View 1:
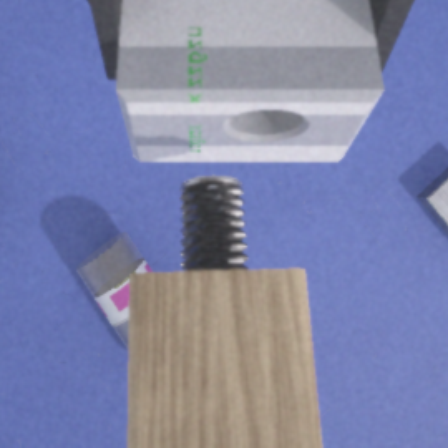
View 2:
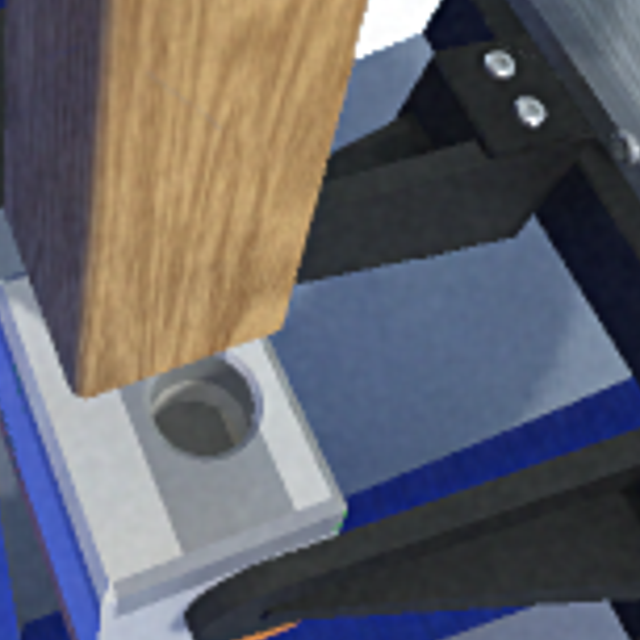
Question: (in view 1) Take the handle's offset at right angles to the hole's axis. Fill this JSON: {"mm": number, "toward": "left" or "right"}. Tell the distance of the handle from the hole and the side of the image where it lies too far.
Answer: {"mm": 8.6, "toward": "left"}
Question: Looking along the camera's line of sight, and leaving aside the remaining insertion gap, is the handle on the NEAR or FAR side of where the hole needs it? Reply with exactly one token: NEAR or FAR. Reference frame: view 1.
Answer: FAR
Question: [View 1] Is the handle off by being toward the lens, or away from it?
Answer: Away from the lens, 4.6 mm.
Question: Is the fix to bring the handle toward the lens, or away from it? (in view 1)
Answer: Toward the lens, 4.6 mm.
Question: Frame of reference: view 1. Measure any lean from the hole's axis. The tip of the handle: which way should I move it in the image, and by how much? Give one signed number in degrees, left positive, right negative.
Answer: -2°
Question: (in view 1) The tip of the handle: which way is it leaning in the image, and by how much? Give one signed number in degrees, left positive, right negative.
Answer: 2°
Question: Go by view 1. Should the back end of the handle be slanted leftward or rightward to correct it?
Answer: It should be slanted leftward.
